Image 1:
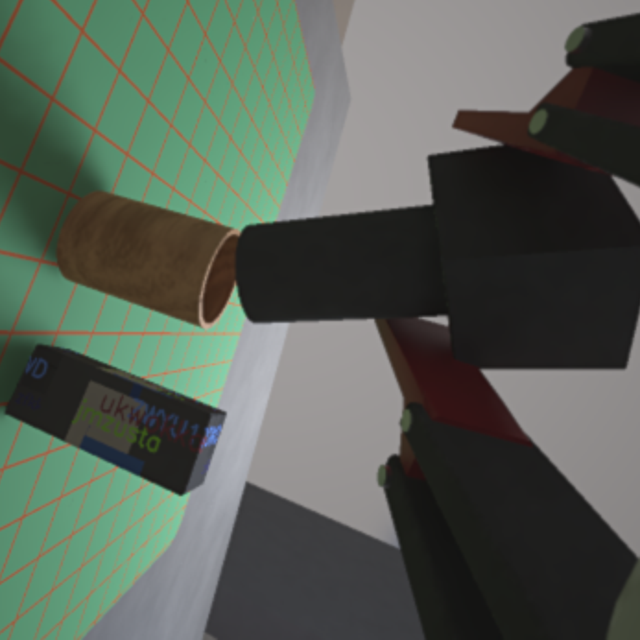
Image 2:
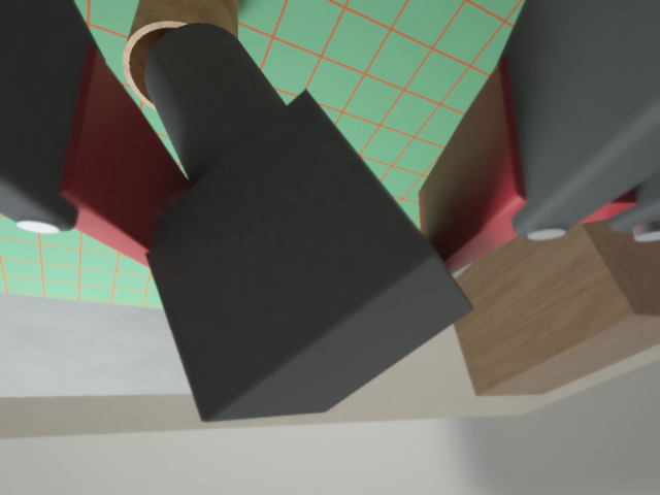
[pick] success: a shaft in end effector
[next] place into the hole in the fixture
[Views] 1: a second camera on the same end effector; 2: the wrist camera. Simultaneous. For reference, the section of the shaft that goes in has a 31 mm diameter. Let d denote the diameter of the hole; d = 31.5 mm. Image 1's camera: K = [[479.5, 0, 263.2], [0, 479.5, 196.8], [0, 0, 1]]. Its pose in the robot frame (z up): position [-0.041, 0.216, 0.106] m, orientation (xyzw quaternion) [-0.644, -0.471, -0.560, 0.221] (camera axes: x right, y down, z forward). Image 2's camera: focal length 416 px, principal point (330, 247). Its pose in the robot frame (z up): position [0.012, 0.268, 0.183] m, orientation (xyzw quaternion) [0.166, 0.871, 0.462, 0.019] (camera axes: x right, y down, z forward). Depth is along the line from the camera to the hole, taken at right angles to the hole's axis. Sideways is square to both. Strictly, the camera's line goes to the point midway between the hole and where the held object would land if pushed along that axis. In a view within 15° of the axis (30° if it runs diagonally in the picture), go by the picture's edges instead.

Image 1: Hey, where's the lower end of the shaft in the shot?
(254, 273)
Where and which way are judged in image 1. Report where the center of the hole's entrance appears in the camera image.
(223, 278)
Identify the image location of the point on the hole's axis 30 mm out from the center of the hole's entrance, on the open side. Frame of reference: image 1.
(306, 305)
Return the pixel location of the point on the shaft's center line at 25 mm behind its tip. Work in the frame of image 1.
(332, 267)
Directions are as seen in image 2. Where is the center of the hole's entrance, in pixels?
(182, 76)
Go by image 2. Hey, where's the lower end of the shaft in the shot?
(200, 77)
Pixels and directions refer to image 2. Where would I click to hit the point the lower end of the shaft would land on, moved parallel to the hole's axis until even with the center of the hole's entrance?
(202, 53)
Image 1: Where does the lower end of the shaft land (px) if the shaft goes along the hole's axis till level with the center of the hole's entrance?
(218, 262)
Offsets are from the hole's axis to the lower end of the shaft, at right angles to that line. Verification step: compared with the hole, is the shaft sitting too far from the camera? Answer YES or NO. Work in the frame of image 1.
NO
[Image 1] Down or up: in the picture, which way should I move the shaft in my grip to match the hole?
down
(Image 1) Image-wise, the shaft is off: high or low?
High
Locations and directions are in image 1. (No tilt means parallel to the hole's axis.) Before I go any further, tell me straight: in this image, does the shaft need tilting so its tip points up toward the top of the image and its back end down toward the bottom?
Yes
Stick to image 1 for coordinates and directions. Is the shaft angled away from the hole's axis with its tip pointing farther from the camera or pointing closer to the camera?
Farther
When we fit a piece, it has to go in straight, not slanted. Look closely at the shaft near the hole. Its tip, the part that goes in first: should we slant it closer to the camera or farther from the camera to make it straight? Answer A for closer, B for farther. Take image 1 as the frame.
A
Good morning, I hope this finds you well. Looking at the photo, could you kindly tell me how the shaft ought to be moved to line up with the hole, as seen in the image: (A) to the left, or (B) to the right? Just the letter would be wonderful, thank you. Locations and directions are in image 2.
A
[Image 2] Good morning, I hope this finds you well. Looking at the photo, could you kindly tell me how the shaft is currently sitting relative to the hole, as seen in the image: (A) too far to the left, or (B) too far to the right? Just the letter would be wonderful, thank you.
B
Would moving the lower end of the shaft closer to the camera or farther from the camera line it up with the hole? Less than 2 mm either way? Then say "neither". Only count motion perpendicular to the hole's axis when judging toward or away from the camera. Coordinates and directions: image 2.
Farther
